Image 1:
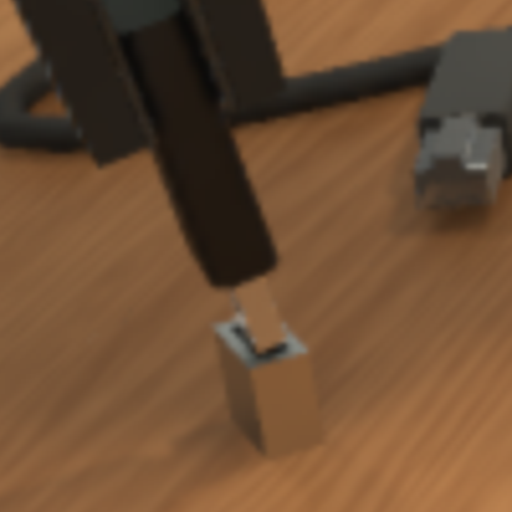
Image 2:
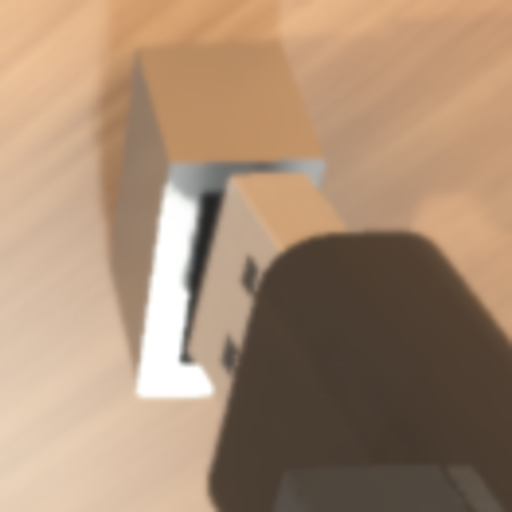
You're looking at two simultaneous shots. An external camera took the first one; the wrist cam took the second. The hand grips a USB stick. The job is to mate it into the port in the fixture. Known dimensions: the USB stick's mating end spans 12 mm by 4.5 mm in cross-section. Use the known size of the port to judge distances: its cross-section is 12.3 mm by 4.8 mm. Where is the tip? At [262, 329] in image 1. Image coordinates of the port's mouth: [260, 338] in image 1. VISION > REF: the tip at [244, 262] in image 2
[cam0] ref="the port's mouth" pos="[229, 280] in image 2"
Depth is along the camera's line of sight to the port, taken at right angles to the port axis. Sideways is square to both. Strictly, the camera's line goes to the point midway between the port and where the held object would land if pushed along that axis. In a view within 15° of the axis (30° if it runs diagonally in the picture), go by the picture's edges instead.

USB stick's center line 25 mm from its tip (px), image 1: [203, 175]
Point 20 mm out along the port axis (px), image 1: [236, 208]
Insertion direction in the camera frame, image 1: [0.13, 0.88, 0.45]
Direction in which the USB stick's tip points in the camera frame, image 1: [0.28, 0.82, 0.50]
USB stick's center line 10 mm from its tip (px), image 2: [306, 355]
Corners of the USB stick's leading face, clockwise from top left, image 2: [228, 172], [307, 170], [260, 349], [185, 351]
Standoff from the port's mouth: 2.6 mm
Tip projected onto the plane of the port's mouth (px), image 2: [237, 240]
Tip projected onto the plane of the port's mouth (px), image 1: [265, 346]

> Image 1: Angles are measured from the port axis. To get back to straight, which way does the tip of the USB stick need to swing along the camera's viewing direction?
Toward the camera

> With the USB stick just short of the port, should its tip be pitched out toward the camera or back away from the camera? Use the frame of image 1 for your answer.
Out toward the camera

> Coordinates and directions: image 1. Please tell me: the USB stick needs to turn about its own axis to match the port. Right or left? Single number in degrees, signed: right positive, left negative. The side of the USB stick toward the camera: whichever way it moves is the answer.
5

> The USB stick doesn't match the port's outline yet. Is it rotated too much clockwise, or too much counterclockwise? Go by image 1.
It's rotated too much clockwise.

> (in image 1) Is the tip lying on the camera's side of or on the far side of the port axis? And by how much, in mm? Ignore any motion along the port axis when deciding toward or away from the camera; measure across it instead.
2.7 mm to the camera's side

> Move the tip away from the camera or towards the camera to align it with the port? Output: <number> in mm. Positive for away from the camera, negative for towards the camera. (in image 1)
2.7

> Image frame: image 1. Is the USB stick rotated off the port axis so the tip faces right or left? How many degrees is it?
9° right

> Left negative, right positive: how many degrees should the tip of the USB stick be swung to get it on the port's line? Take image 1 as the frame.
-9°

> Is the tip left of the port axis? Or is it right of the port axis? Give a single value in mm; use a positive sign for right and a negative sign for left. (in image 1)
0.6
